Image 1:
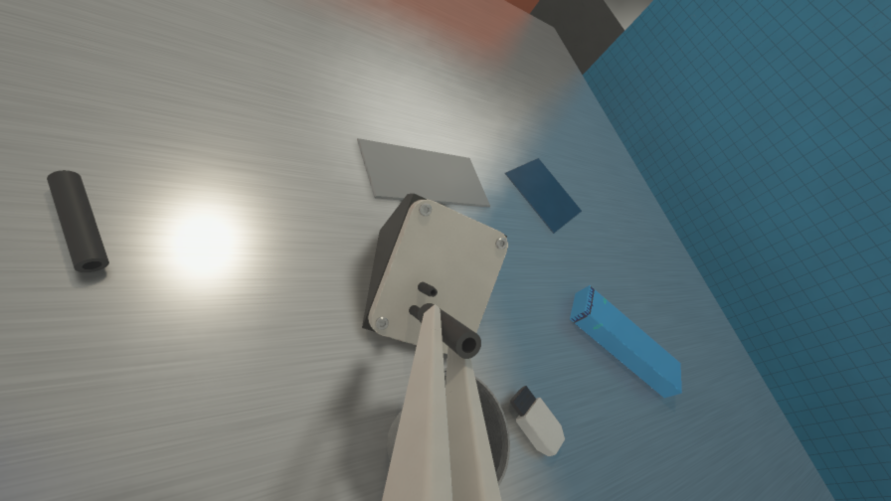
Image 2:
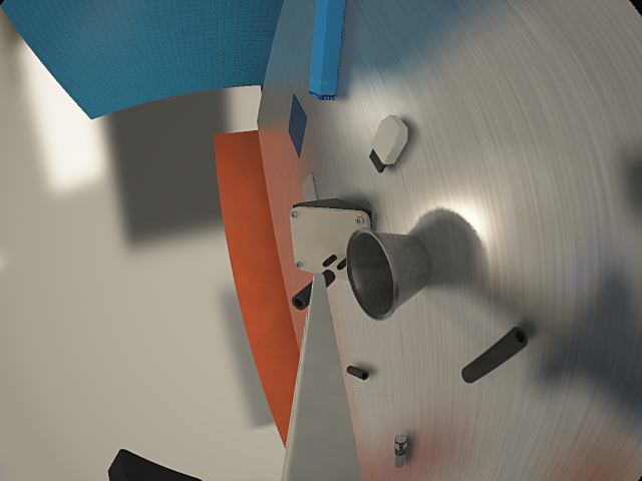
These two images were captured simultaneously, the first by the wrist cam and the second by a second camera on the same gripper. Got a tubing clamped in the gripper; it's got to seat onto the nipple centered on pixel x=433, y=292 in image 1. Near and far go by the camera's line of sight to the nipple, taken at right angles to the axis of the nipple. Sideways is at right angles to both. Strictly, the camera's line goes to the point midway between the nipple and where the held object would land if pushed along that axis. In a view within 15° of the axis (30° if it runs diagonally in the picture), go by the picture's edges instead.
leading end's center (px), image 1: [427, 313]
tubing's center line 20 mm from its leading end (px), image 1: [447, 328]
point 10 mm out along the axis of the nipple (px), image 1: [442, 297]
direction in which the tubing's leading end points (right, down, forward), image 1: [-0.40, -0.15, 0.90]
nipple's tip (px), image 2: [324, 264]
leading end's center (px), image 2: [329, 275]
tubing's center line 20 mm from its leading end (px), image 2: [314, 288]
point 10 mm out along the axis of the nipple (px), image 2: [317, 270]
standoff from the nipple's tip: 8.8 mm
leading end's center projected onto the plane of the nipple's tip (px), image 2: [335, 270]
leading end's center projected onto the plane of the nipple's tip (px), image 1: [420, 309]
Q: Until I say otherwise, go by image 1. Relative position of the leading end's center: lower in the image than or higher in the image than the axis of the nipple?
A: lower
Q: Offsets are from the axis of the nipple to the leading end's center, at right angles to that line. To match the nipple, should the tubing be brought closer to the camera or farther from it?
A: Farther
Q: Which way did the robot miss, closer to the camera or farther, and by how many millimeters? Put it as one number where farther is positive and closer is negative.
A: -1.1 mm
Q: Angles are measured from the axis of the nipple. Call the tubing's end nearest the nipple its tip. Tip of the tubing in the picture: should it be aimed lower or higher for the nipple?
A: lower
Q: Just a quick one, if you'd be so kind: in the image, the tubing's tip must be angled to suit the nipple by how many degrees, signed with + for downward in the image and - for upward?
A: +1.8°
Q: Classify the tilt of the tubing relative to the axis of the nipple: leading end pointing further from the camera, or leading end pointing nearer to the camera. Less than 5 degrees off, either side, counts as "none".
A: none
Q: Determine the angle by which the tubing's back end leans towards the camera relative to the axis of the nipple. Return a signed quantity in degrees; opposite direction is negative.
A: -2.0
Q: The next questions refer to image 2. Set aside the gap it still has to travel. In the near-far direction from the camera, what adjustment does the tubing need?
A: Move it farther from the camera.
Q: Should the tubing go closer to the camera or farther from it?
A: Farther
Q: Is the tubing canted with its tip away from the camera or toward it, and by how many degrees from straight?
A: Tip away from the camera, 2.7°
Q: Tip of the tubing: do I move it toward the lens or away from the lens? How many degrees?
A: Toward the lens, 2.7°
